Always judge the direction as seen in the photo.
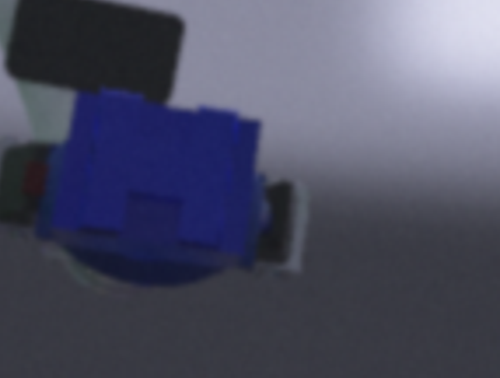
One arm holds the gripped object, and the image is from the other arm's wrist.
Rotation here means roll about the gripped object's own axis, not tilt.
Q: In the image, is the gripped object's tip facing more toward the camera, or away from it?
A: toward
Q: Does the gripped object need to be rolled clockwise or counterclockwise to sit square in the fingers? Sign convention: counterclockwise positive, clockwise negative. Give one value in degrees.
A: +0.1
